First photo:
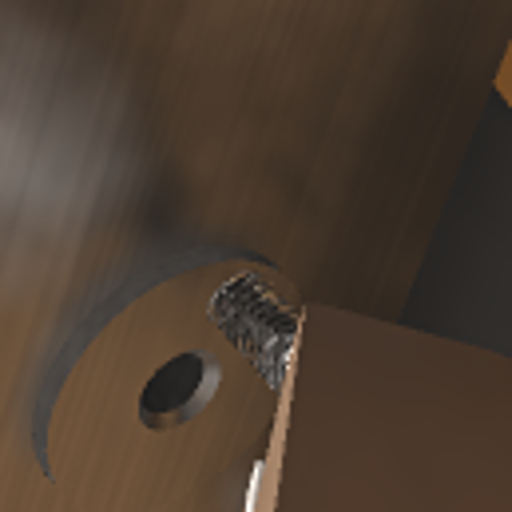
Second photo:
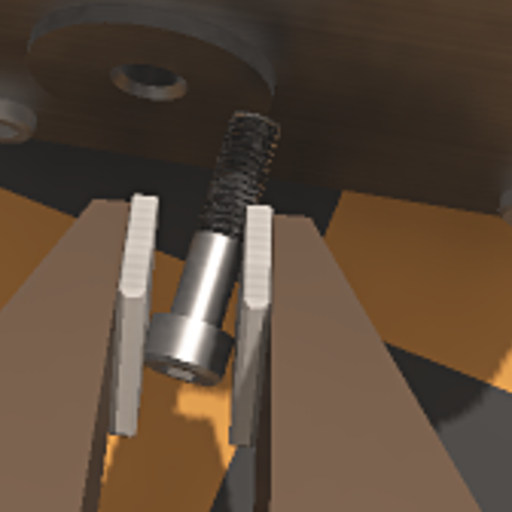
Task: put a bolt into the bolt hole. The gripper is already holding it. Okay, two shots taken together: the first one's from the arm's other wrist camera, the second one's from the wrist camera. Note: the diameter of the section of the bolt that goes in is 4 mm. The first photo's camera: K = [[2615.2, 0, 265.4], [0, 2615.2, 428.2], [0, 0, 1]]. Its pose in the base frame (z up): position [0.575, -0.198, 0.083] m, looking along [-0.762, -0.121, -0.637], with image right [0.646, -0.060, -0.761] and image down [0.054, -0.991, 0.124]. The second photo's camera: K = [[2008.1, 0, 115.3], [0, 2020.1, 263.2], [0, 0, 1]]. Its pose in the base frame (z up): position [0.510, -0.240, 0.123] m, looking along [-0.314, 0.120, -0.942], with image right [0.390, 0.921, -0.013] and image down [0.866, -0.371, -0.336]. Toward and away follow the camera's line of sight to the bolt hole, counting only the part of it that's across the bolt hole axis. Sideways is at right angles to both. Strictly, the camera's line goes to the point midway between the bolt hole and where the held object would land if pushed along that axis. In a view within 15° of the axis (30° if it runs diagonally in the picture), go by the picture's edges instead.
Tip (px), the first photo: (233,294)
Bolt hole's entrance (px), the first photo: (179,390)
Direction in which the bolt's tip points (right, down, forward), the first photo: [-0.60, -0.67, 0.44]
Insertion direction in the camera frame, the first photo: [-0.57, -0.59, 0.57]
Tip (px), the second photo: (256,122)
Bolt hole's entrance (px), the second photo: (148,81)
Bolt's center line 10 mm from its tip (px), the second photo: (217,249)
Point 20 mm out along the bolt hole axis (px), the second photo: (98,335)
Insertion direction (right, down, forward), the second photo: [0.18, -0.93, 0.33]
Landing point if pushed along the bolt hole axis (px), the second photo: (260,96)
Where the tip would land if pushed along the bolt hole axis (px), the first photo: (213,274)

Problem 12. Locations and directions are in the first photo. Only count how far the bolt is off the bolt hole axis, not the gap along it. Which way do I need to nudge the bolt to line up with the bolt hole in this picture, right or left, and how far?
Left, 6.1 mm

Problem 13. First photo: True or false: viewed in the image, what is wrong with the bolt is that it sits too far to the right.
True

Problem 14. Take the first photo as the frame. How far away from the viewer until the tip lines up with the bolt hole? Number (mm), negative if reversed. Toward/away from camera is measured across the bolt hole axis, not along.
5.8

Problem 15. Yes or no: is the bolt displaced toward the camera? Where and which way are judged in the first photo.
Yes

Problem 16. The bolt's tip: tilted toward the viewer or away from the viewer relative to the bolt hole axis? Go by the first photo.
Toward

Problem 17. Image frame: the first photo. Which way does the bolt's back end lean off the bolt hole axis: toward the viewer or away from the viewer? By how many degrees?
8.7° away

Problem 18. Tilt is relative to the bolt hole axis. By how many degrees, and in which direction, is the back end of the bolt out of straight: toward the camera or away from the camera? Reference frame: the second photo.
6.0°, away from the camera

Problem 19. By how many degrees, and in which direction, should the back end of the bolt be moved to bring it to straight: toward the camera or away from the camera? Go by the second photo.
6.0°, toward the camera
